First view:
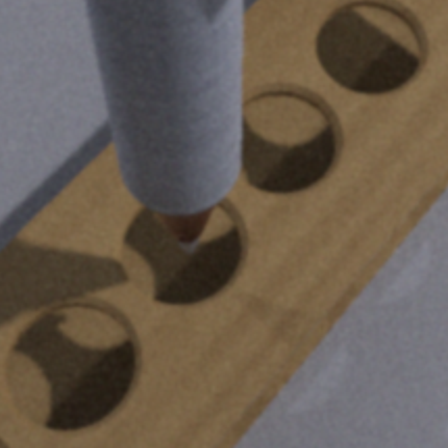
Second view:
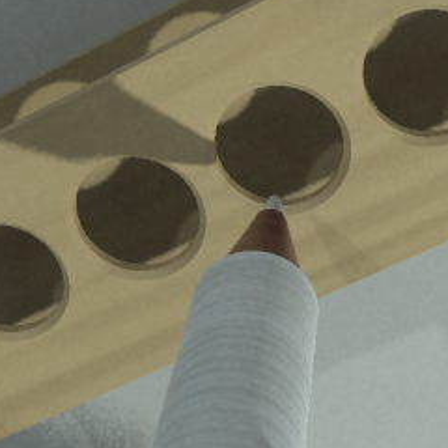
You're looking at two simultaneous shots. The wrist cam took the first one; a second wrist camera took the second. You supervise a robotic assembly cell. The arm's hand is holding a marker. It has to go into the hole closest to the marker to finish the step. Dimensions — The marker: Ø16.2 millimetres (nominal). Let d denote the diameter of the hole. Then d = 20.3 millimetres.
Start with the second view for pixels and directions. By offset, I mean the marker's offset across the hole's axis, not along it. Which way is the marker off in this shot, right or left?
It's off to the right.
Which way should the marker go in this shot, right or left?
It should go left.
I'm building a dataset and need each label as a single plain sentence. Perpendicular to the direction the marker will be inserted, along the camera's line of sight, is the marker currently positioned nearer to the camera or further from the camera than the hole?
It is positioned further from the camera.
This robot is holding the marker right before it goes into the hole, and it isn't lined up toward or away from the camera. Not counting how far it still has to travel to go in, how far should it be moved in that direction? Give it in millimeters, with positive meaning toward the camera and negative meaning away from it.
+4.0 mm
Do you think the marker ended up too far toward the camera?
No
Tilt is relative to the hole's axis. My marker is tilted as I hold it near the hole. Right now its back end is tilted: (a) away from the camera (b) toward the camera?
b
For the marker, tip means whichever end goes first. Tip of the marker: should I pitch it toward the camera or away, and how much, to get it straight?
Toward, 2°
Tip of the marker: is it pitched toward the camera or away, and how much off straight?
Away, 2°
